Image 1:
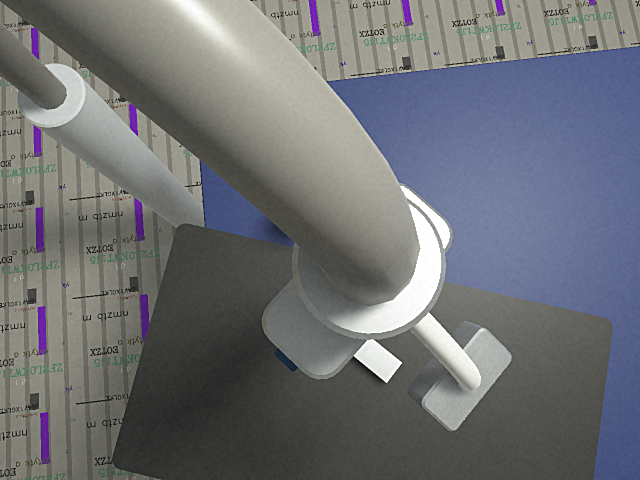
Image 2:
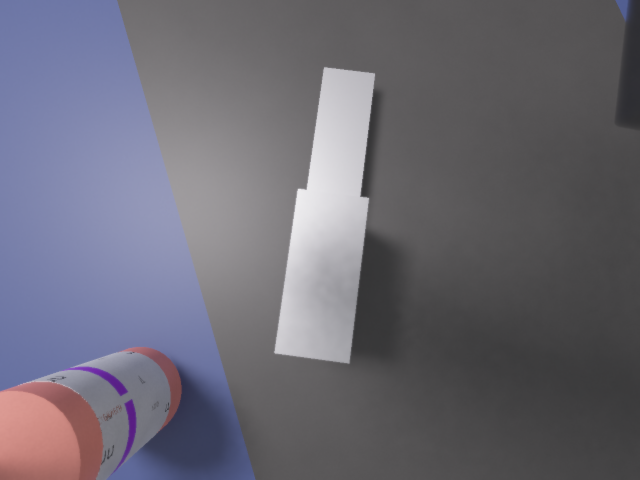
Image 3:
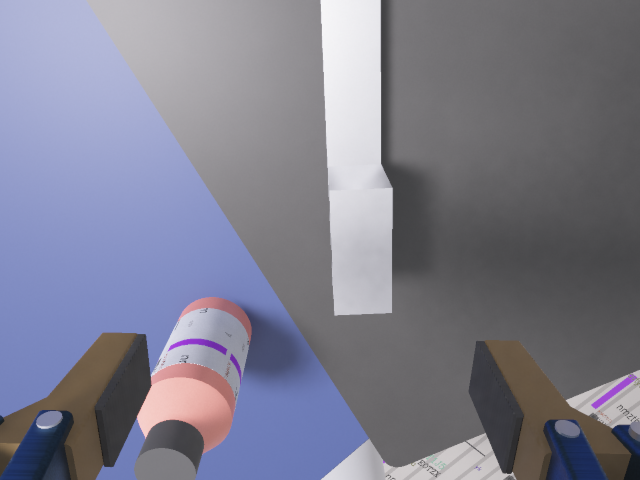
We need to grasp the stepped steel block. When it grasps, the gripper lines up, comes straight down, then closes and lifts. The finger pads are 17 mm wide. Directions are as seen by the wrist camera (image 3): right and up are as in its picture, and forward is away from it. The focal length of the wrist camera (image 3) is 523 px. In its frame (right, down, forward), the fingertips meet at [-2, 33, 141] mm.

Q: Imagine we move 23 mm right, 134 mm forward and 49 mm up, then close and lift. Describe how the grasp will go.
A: It's held firmly, and lifts cleanly.

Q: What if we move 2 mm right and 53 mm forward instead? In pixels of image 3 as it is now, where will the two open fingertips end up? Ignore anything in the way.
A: [201, 327] and [435, 331]
